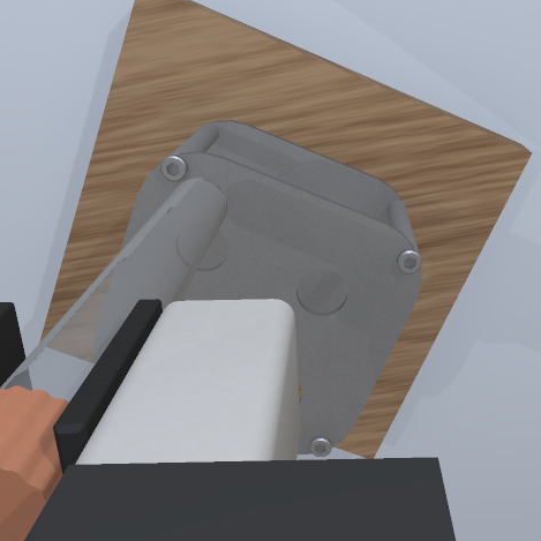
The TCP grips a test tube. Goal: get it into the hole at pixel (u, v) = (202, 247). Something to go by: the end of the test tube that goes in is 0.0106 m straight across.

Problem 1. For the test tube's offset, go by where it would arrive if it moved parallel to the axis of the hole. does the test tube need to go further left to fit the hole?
yes
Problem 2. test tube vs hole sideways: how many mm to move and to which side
2.9 mm, left
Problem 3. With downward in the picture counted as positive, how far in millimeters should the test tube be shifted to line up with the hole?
+12.9 mm
